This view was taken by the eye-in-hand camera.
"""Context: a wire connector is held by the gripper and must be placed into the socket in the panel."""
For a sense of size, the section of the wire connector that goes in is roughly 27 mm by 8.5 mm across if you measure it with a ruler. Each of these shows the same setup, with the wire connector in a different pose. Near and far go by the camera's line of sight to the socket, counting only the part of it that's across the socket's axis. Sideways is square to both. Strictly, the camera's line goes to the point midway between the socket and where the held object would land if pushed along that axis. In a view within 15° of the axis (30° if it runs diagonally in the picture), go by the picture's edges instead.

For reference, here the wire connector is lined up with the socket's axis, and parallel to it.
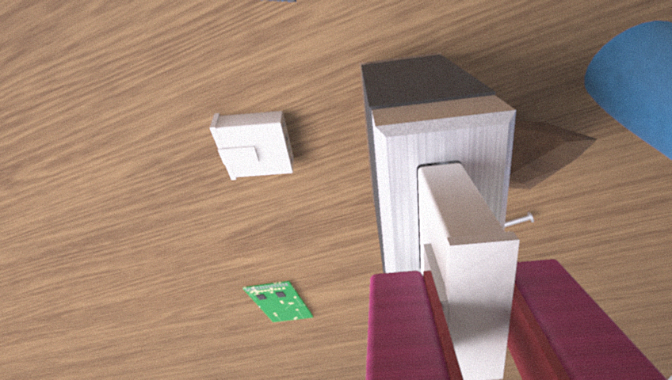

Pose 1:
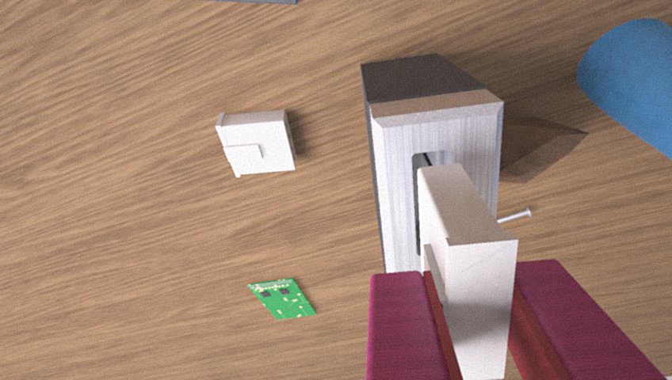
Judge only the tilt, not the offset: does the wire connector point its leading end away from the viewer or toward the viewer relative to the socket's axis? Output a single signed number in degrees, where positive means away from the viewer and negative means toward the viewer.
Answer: 0
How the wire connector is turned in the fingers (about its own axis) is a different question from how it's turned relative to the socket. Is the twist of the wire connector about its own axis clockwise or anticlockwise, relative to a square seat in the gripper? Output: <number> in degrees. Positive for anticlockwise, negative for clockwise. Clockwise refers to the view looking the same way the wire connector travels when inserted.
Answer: 1
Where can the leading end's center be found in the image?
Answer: (439, 221)
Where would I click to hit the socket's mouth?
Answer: (434, 206)
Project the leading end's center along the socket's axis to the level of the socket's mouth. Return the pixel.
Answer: (433, 206)
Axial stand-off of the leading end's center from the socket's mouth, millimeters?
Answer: 6.3 mm

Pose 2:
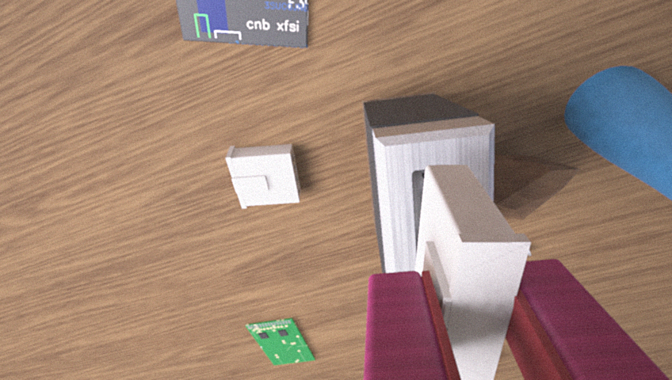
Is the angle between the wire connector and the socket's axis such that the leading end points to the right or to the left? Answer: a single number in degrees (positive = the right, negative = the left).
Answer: 4
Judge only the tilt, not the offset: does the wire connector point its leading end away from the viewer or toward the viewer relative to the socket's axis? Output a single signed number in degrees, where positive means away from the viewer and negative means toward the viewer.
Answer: -8
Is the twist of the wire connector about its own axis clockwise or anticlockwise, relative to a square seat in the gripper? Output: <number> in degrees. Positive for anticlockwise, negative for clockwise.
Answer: -6
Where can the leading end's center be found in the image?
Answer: (439, 221)
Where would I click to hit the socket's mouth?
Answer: (433, 222)
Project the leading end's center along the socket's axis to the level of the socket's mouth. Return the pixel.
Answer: (431, 205)
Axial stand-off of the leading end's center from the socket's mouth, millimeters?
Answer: 9.3 mm

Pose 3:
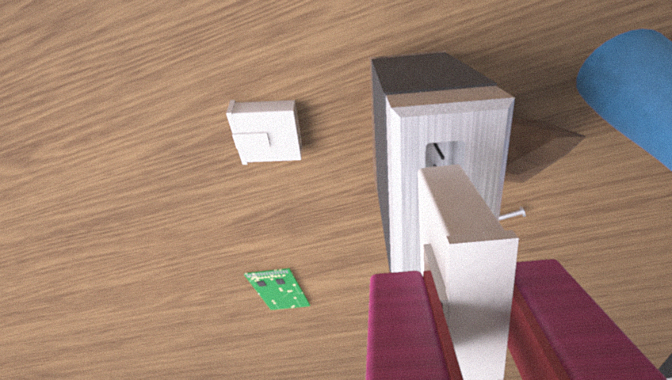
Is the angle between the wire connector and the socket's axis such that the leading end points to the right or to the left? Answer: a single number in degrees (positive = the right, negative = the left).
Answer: 0
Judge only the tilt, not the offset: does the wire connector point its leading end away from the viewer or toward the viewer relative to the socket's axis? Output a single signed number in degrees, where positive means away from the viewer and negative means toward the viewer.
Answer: 1
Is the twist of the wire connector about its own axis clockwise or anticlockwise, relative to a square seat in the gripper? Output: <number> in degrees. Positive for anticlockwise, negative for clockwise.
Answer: 0
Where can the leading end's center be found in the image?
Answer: (439, 222)
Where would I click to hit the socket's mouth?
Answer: (443, 194)
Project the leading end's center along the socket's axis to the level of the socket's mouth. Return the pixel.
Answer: (428, 196)
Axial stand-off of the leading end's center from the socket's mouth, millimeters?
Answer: 11.9 mm
